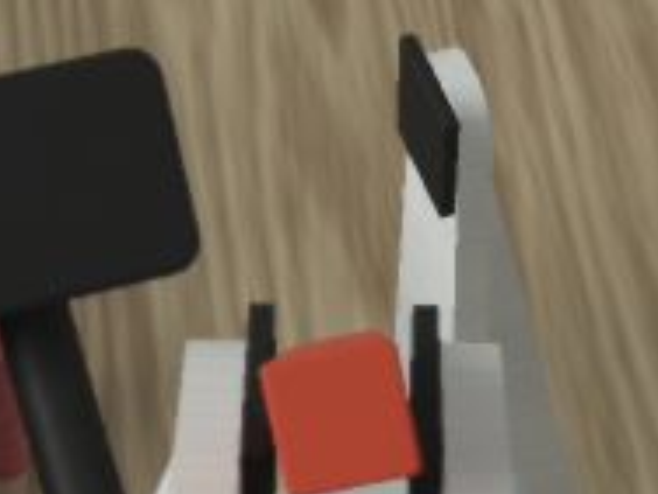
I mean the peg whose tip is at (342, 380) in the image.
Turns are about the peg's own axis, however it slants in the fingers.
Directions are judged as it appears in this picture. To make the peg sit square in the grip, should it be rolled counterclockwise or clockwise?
Clockwise
